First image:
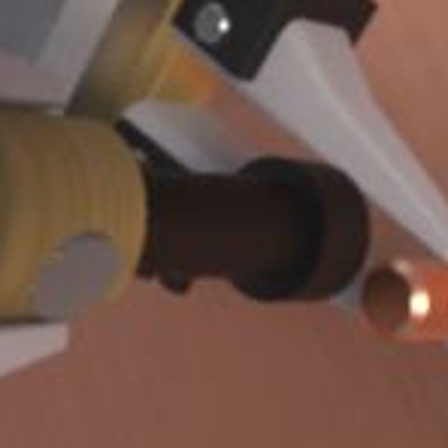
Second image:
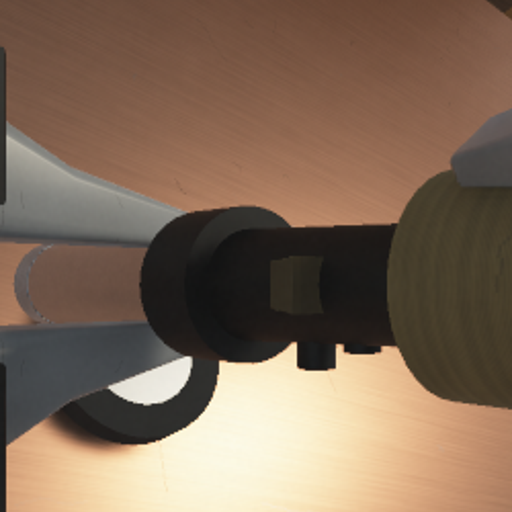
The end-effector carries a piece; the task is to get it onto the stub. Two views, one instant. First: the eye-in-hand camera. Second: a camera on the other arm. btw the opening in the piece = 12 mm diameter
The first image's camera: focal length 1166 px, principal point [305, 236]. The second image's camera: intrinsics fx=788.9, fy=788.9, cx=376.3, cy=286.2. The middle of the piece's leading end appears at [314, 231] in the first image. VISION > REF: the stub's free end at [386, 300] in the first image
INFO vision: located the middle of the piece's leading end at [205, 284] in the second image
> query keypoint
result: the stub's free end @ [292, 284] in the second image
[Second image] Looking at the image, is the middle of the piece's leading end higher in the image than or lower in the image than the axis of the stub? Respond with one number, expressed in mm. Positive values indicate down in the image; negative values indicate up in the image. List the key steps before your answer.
Leading end at [205, 284], stub at [292, 284]
Gap along the axis ≈ 0.2 mm
Pushed straight on, it lands at [204, 284]
Its miss has a component of 0.6 px down in the image
Scale that way ≈ 7.21 px/mm
Offset = 0.6 / 7.21 = 0.1 mm
=> +0.1
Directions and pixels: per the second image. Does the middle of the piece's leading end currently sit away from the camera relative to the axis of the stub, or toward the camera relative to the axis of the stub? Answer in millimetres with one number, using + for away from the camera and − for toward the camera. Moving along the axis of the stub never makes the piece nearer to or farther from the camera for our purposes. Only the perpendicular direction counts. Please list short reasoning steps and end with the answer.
The second image: leading end at [205, 284], stub at [292, 284]
The first image: leading end at [314, 231], stub at [386, 300]
Let g be the gap along the axis, d the offset away from the second image's camera, and s the offset downward in the second image
s ≈ 0.1 mm
In the second image it looks -11.4 mm out along the axis: 0.64 g + 0.77 d = -11.4
In the first image it looks 9.7 mm out along the axis: 0.56 g - 0.63 d + 0.53 s = 9.7
Solving: g = 0.3 mm, d = -15.1 mm
=> -15.1
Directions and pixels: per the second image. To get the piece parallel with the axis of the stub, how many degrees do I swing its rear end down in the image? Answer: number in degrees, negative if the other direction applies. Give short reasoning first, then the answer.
Leading end at [205, 284]
30 mm back along its center line: [367, 285]
If it were straight, that would be at [367, 285]
The difference has a component of 0.0 px down in the image
At about 9.5 px/mm, that's 0.0 / 9.5 = 0.0 mm
Its rear end leans asin(0.0 / 30) = 0° that way
=> 0
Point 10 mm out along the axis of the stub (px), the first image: [341, 300]
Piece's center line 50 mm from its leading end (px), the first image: [24, 214]
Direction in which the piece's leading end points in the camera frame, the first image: [0.62, 0.03, 0.79]
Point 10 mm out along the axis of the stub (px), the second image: [340, 284]
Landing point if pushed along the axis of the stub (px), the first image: [315, 231]
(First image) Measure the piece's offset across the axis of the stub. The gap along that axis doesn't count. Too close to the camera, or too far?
Too far.
